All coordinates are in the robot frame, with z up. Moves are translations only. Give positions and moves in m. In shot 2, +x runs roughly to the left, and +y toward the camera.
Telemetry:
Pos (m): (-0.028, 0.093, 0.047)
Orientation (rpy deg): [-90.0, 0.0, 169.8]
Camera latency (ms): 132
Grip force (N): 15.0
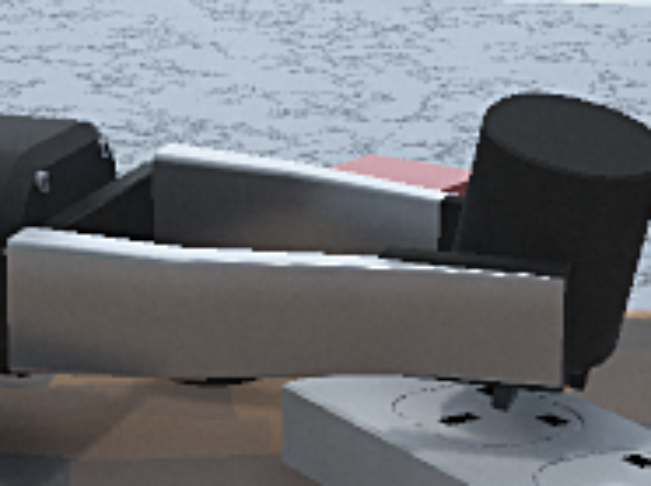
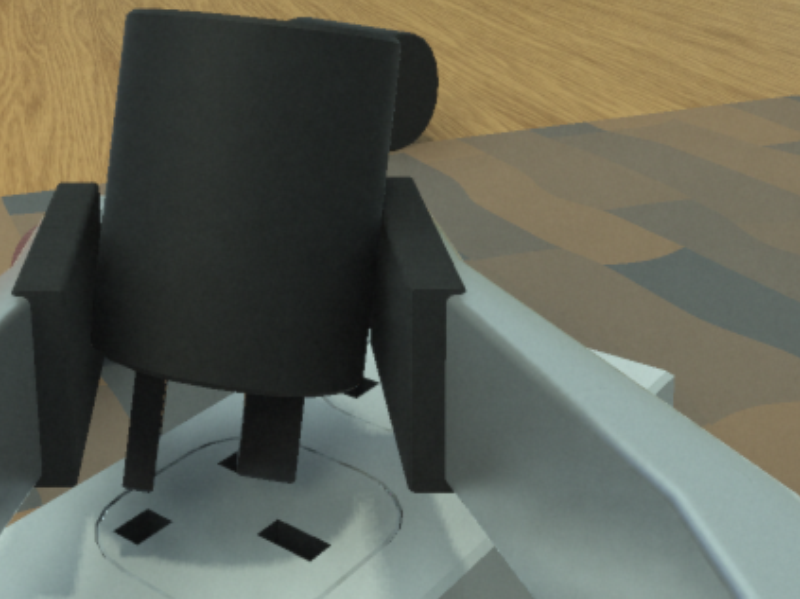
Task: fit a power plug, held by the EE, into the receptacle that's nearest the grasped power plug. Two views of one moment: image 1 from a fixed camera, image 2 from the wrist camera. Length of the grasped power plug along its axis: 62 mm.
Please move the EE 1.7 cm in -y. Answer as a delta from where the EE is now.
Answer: (0.000, -0.017, 0.000)
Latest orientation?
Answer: [-90.0, 0.0, 169.8]
